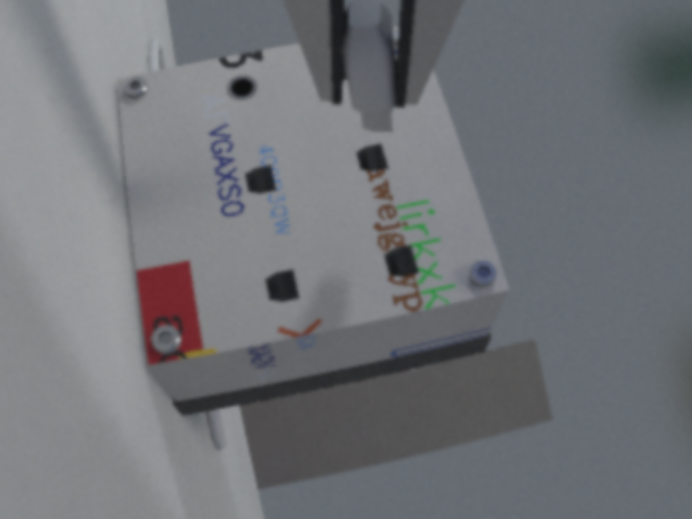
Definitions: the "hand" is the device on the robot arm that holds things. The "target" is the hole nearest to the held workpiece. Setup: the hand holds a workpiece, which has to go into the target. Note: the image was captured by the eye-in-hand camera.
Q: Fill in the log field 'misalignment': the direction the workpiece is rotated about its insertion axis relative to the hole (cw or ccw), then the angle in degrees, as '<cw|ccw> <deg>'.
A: cw 15
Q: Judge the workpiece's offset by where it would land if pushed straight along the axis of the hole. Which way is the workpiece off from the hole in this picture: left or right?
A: right
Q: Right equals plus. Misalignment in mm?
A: 1.1 mm
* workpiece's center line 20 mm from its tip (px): [371, 67]
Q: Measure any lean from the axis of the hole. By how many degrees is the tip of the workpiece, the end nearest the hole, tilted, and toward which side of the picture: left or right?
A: 6° to the right
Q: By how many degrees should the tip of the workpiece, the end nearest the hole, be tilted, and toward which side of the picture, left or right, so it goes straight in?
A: 6° to the left
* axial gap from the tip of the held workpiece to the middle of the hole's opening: 24.2 mm
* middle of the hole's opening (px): [371, 158]
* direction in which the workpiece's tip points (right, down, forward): [0.11, 0.53, 0.84]
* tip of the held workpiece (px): [378, 119]
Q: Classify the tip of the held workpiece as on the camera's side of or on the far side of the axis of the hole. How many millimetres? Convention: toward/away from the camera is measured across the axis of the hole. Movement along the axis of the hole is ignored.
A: 3.5 mm to the camera's side
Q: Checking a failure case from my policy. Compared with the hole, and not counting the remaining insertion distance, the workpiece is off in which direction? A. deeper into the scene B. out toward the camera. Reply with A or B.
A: B
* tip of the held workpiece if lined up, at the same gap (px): [374, 107]
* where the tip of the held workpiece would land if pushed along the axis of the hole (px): [375, 169]
